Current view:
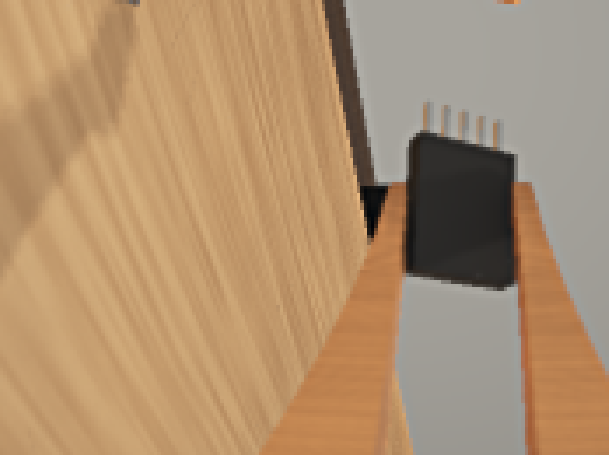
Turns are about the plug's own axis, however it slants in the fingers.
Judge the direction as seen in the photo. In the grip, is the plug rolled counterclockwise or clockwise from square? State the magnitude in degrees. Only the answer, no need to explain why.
Clockwise, 30°
